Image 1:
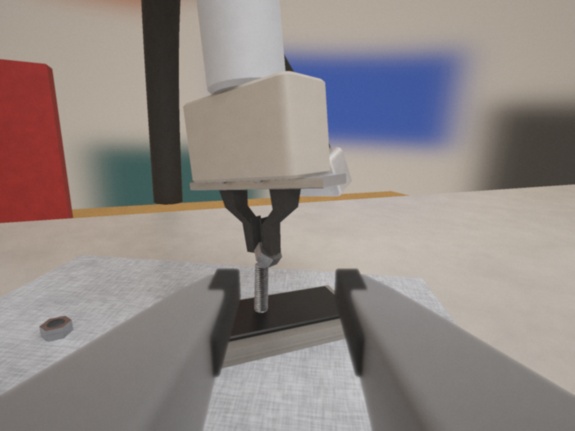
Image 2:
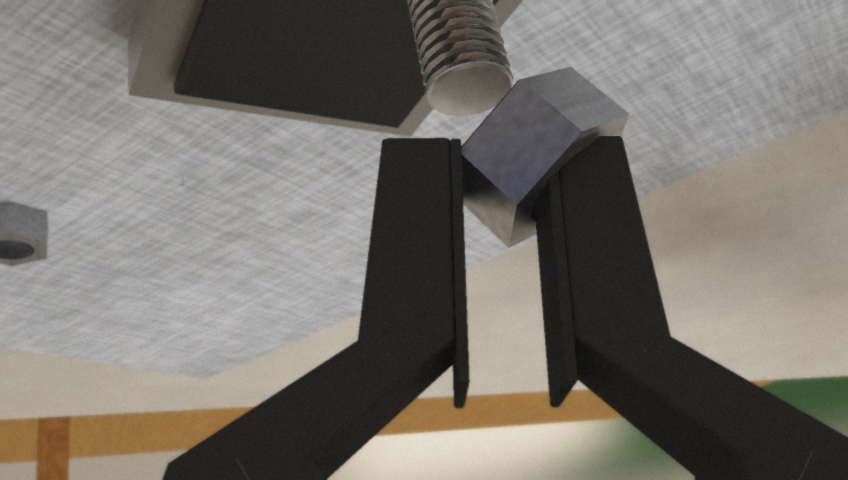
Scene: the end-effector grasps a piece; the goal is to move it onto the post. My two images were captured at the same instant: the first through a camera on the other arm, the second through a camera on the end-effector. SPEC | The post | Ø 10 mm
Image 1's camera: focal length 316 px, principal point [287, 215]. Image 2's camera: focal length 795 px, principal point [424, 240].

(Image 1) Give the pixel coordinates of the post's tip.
[261, 264]
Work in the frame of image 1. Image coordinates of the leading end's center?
[265, 257]
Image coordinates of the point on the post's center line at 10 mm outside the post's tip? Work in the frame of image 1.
[262, 250]
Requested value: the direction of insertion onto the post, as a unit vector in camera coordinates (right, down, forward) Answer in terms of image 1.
[-0.04, 0.97, 0.25]
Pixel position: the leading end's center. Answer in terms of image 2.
[510, 132]
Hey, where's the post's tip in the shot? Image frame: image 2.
[470, 92]
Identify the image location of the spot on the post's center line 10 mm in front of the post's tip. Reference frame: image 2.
[488, 170]
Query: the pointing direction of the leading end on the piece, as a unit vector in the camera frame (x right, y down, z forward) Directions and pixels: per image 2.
[-0.66, -0.66, 0.35]
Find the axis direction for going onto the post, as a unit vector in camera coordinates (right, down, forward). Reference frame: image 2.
[-0.16, -0.89, 0.42]
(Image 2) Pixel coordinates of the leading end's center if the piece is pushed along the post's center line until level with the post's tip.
[499, 88]
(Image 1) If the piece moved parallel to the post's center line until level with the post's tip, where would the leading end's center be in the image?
[265, 265]
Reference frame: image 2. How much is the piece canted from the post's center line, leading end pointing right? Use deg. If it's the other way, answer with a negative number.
-32
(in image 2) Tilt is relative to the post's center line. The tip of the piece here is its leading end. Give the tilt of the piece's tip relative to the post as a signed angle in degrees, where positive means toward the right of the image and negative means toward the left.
-32°
